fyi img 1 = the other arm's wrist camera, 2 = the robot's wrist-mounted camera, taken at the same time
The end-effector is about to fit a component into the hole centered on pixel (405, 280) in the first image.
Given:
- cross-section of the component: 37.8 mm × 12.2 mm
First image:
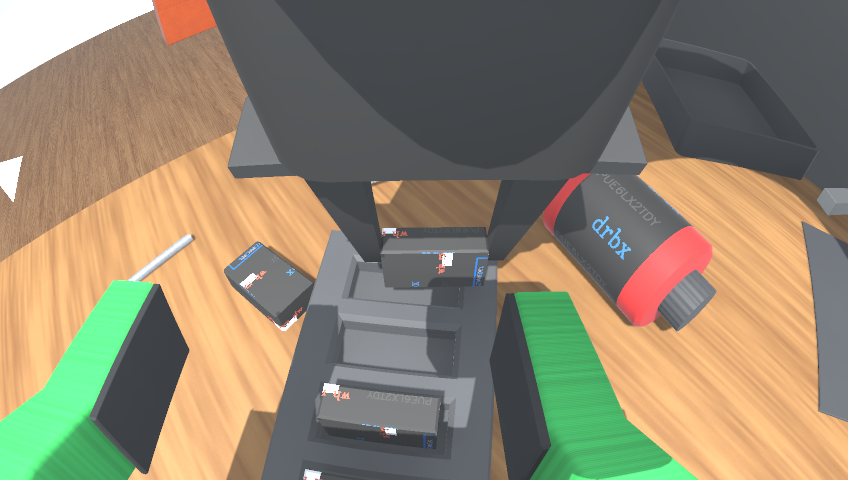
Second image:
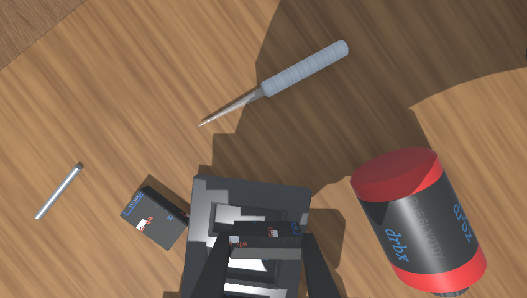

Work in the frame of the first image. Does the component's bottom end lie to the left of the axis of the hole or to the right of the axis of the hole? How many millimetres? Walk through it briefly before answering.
Leading end at [433, 275], hole at [405, 280]
Gap along the axis ≈ 5.6 mm
Pushed straight in, it lands at [433, 283]
Its miss has a component of 28.6 px to the right
Scale that way ≈ 2.48 px/mm
Offset = 28.6 / 2.48 = 11.5 mm
Final answer: right, 11.5 mm
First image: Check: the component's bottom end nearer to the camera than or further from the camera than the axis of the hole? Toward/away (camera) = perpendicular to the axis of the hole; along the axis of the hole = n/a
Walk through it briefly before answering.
The first image: leading end at [433, 275], hole at [405, 280]
The second image: leading end at [265, 230], hole at [247, 223]
Let g be the gap along the axis, d the offset away from the first image's camera, and s the offset to the right in the first image
s ≈ 11.5 mm
In the first image it looks 1.4 mm out along the axis: 0.59 g + 0.81 d - 0.04 s = 1.4
In the second image it looks 1.7 mm out along the axis: 0.39 g - 0.9 d - 0.18 s = 1.7
Solving: g = 5.6 mm, d = -1.8 mm
Final answer: nearer
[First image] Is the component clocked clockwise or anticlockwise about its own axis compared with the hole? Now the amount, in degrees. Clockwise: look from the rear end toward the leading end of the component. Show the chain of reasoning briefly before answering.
Across its leading end, its midline runs from [387, 275] to [479, 274]
Matched to the hole, that would run from [388, 271] to [480, 279]
So it's rolled about 7° anticlockwise
Final answer: anticlockwise, 7°
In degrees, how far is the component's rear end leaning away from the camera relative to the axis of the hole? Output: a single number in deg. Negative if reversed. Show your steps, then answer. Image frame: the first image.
If it were straight, the component would be seen about 36° from end-on
It's seen about 36° from end-on
Its rear end leans 36 - 36 = 0°
Final answer: 0
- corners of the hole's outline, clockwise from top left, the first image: [356, 258], [461, 267], [458, 304], [347, 294]
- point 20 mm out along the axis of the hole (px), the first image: [402, 249]
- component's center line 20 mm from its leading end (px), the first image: [434, 242]
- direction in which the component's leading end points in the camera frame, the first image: [0.01, 0.66, 0.75]
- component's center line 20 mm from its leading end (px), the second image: [265, 246]
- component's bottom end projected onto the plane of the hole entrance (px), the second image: [265, 226]
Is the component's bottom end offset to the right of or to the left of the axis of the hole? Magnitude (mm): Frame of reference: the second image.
right, 11.6 mm
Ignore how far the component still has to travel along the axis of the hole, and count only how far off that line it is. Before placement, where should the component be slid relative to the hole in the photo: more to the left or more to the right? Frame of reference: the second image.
It should be slid more to the left.
